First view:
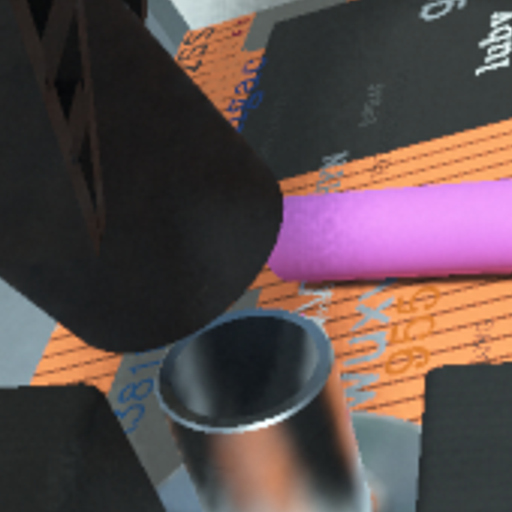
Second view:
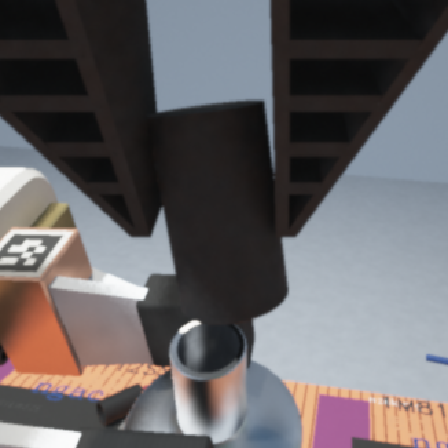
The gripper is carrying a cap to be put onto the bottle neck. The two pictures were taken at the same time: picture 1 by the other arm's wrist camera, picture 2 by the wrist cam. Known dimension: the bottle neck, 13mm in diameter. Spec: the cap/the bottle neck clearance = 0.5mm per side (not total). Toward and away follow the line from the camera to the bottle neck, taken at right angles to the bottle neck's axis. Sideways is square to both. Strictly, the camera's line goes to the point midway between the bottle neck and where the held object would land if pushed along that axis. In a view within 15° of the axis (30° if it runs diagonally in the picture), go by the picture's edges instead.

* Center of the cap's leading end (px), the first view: (174, 249)
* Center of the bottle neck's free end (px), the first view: (244, 365)
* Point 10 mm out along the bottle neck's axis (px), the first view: (212, 265)
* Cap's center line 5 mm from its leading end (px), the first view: (131, 208)
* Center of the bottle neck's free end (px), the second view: (208, 346)
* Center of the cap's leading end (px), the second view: (235, 297)
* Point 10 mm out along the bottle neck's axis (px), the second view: (205, 304)
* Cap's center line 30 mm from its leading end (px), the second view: (207, 119)
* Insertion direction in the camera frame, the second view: [-0.05, 0.83, 0.55]
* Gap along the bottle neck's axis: 8.2 mm
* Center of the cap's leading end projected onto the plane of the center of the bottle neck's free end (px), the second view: (236, 330)
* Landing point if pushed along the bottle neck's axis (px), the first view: (202, 329)

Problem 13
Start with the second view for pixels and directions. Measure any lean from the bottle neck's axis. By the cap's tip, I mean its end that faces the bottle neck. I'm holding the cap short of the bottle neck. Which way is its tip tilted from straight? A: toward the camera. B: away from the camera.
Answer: A

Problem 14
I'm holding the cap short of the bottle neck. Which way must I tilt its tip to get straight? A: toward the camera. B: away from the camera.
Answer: B

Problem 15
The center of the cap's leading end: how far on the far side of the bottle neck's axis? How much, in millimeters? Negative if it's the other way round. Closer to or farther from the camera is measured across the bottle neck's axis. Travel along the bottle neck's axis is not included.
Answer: 2.9

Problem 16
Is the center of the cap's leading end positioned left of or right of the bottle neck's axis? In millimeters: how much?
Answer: Right, 4.9 mm

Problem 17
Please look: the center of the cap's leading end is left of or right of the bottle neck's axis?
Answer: Right

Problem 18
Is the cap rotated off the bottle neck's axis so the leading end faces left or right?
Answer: Right

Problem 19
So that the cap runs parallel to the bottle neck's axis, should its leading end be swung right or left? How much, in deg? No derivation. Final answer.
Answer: Left, 6.6°
